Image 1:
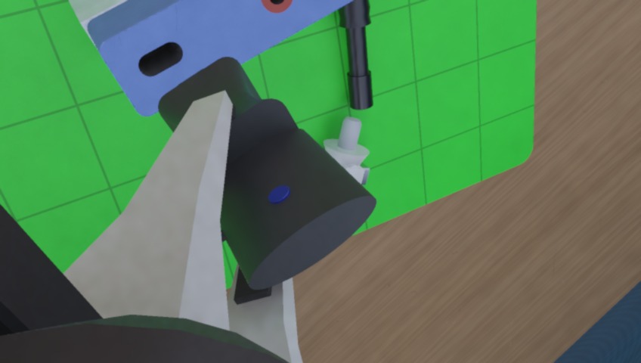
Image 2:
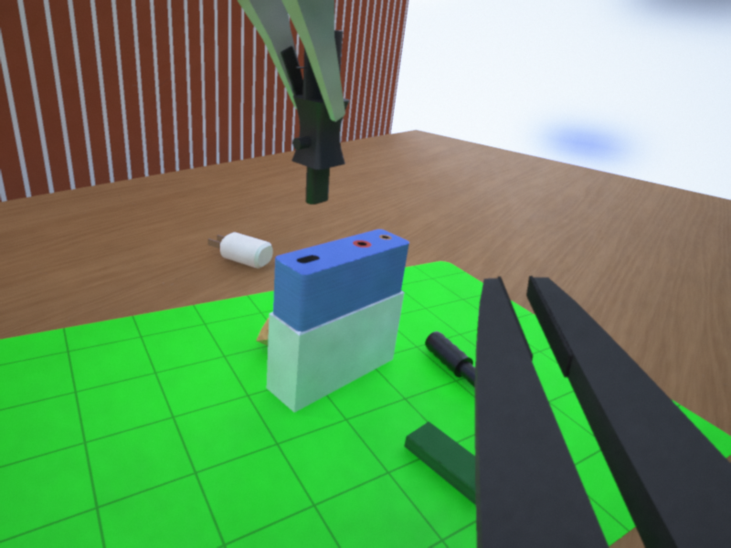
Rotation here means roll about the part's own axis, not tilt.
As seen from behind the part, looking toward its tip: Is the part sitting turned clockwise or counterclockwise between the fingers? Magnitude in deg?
counterclockwise, 5°

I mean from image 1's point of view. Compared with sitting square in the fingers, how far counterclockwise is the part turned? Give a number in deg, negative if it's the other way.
5

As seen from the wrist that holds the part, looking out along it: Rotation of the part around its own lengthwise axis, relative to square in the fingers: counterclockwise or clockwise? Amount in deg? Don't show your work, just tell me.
counterclockwise, 5°

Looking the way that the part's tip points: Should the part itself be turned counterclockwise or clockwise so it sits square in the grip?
clockwise
